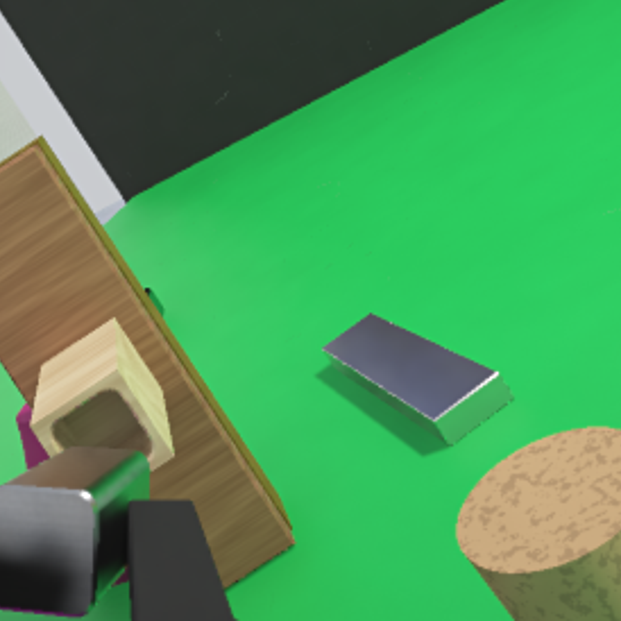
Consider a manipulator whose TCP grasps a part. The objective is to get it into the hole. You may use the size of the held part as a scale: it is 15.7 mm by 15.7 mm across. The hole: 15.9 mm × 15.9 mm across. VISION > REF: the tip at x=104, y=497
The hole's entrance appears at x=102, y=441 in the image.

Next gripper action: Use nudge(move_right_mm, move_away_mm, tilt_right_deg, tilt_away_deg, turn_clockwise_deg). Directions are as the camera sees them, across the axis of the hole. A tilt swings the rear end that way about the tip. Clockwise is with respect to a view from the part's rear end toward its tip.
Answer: nudge(-0.3, 2.0, 13, 13, -33)
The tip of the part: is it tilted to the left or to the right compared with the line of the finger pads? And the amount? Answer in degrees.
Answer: 14° right
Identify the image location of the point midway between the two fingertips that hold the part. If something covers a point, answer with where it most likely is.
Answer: x=63, y=534
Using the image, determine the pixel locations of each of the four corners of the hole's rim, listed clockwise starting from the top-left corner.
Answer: x=46, y=429, x=113, y=385, x=158, y=453, x=90, y=497
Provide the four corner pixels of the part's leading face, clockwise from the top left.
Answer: x=63, y=448, x=147, y=453, x=146, y=547, x=60, y=540
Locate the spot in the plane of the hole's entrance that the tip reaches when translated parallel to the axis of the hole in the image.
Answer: x=103, y=431
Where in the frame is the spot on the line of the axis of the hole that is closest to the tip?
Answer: x=102, y=508
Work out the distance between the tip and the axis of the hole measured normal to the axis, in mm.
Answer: 2.0
